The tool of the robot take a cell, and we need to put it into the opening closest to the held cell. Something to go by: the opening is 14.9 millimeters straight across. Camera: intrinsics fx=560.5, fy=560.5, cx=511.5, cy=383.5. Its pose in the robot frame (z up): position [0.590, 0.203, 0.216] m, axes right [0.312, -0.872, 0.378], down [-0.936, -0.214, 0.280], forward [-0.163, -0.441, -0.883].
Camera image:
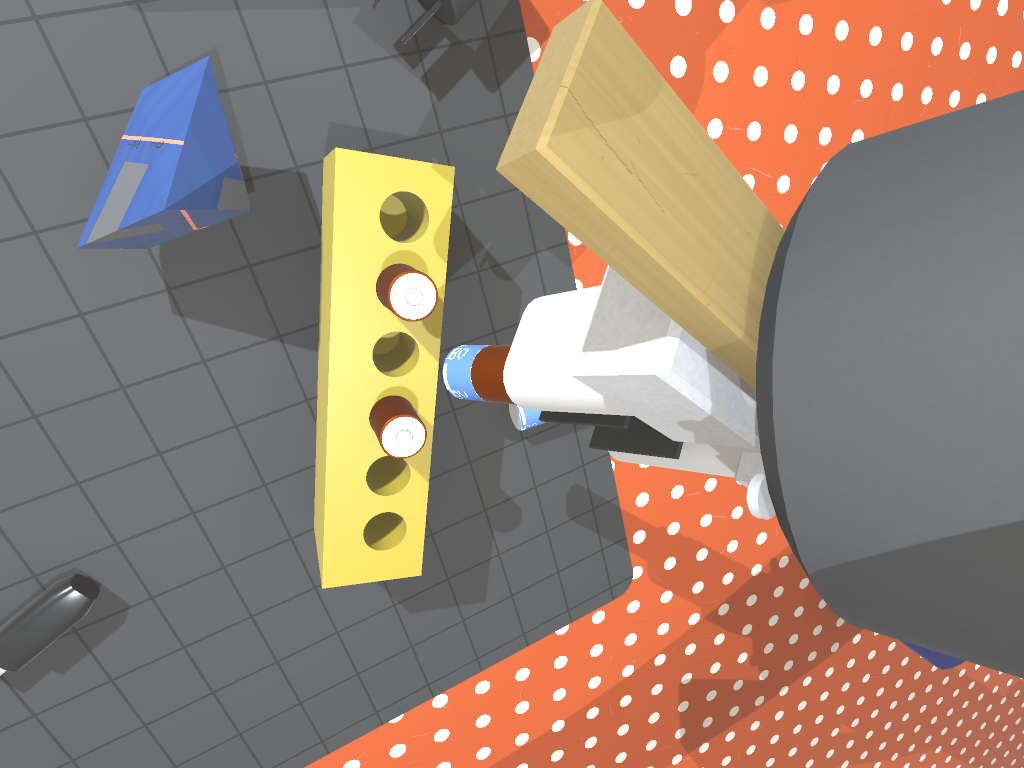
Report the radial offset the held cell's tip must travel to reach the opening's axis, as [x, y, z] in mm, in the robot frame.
[-6.4, 9.5, 0.0]
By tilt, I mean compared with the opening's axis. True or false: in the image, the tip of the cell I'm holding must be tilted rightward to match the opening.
True
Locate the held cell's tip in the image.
(463, 372)
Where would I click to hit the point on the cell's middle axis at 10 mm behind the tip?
(488, 373)
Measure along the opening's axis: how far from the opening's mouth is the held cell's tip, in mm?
36.3 mm
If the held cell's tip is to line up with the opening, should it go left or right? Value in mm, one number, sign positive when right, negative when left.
-11.1
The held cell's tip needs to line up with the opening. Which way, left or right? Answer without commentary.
left
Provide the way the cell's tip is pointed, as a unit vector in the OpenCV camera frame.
[-0.67, -0.04, 0.74]
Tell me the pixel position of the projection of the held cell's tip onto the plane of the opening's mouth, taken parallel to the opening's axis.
(429, 342)
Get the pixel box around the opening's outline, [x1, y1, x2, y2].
[372, 331, 419, 376]
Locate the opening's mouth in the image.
(396, 354)
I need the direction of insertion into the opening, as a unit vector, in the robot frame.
[0.00, 0.00, -1.00]
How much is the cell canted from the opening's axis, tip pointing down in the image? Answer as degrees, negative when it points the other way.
10
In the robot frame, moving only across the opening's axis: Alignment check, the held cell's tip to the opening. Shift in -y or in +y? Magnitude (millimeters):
9.5 mm +y
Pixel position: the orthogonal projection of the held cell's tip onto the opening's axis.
(423, 387)
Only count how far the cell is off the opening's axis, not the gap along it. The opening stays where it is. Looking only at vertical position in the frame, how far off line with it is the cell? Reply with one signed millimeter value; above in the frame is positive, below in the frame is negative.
+2.8 mm
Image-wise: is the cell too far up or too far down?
Too far up
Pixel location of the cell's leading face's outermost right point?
(484, 368)
